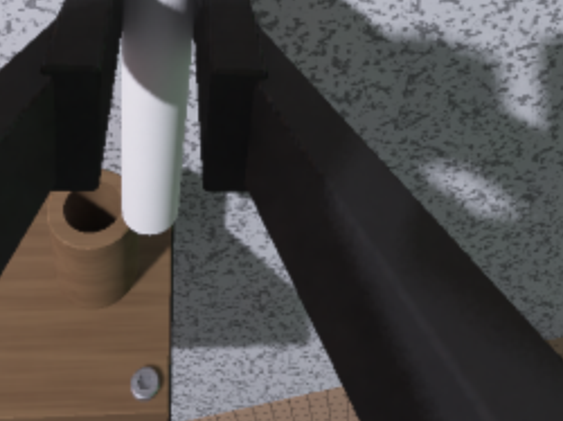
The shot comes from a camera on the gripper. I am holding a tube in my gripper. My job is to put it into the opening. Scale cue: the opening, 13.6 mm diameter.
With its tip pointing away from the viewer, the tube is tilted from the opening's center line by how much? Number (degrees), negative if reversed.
1

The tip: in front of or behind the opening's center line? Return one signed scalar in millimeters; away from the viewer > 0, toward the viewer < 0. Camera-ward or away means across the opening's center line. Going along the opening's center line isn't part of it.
-6

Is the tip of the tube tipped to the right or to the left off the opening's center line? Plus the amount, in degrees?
left, 1°

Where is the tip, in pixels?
(150, 208)

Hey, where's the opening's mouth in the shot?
(92, 206)

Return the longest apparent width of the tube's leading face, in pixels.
56 px

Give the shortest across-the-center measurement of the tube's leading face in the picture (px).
50 px

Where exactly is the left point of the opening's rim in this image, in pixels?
(63, 209)

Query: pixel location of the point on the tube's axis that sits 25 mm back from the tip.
(153, 140)

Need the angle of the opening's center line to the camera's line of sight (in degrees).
33°

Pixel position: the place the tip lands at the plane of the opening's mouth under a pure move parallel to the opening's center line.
(150, 223)

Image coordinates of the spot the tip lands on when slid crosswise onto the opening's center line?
(91, 190)

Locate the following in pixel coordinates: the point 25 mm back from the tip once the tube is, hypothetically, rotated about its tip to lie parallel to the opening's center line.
(151, 139)
